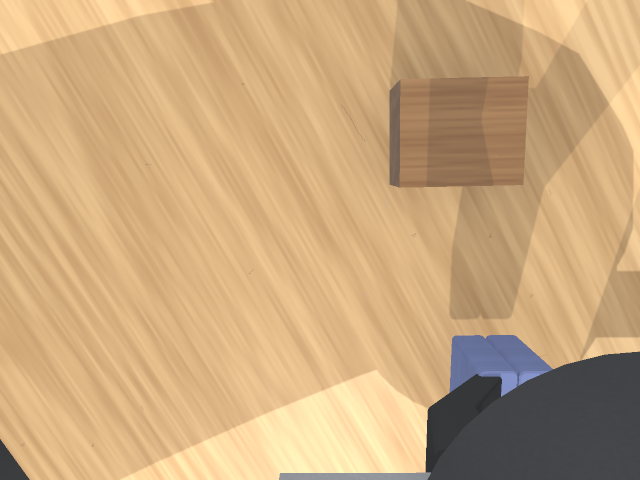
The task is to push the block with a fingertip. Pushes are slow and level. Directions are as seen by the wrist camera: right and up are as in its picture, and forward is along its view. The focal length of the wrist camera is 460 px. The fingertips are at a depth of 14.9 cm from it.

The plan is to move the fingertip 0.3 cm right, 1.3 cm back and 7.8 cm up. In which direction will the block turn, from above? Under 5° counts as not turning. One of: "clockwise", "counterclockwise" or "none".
counterclockwise

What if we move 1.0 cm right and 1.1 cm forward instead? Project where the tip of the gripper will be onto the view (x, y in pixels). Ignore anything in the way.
(501, 363)

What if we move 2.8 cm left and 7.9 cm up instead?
(394, 129)
